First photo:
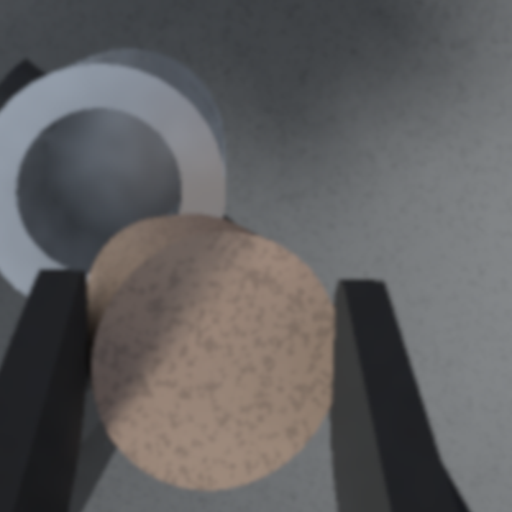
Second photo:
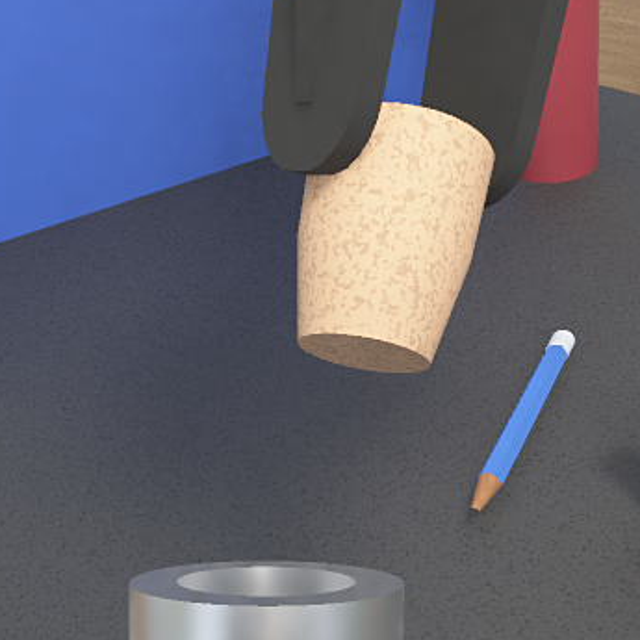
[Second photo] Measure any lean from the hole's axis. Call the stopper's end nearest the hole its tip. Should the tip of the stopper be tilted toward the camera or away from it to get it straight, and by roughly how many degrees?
Away from the camera, 9°
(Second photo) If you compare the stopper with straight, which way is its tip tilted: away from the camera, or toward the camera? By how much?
Toward the camera, 9 degrees
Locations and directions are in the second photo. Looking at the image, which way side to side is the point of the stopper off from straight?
Left
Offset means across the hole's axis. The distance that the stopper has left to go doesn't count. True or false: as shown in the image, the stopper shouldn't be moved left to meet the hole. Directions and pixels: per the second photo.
False
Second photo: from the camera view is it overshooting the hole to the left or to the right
to the right
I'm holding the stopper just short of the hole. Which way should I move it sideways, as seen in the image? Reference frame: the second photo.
Left.
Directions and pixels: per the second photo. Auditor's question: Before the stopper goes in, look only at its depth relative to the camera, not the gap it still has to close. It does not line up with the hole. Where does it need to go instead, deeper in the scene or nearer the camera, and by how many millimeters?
Nearer the camera, 1 mm
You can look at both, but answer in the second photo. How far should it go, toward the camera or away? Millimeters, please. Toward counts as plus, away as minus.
+1 mm
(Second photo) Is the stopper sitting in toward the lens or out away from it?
out
